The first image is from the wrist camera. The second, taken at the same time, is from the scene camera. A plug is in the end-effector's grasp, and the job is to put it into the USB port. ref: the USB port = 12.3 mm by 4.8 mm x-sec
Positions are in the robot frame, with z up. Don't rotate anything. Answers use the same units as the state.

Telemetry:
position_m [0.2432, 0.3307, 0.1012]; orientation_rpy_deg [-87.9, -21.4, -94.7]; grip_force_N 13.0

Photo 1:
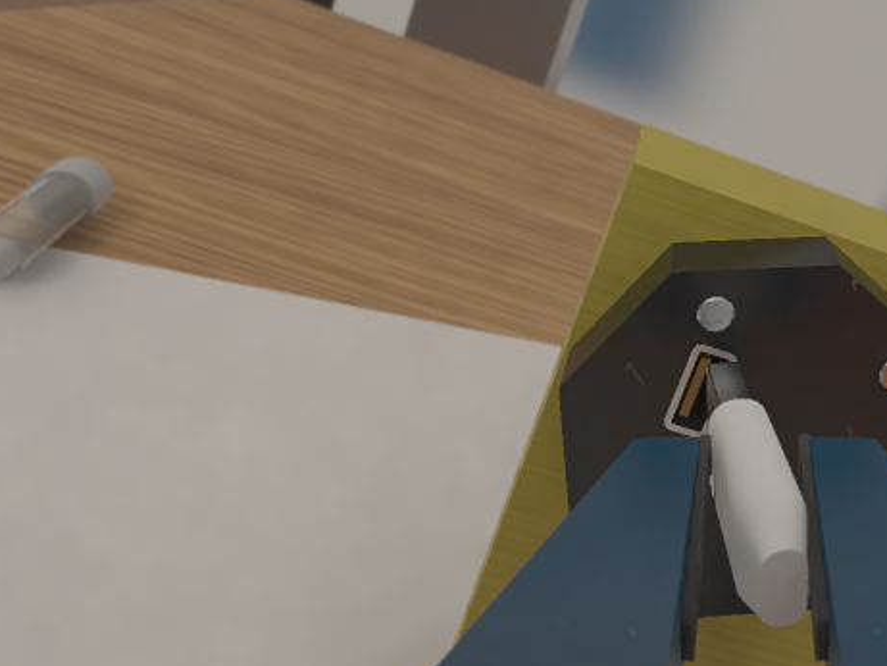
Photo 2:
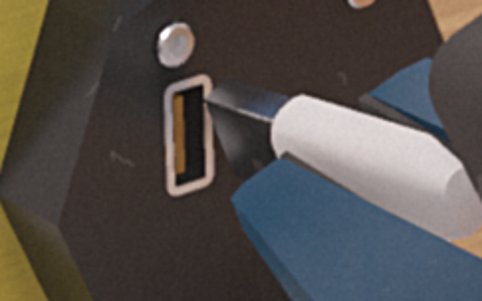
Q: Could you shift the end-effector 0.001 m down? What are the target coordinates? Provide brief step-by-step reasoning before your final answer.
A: Now at [0.2432, 0.3307, 0.1012]
Move by [0.0000, 0.0000, -0.0010]
x: 0.2432 + 0.0000 = 0.2432
y: 0.3307 + 0.0000 = 0.3307
z: 0.1012 - 0.0010 = 0.1002
So: [0.2432, 0.3307, 0.1002]
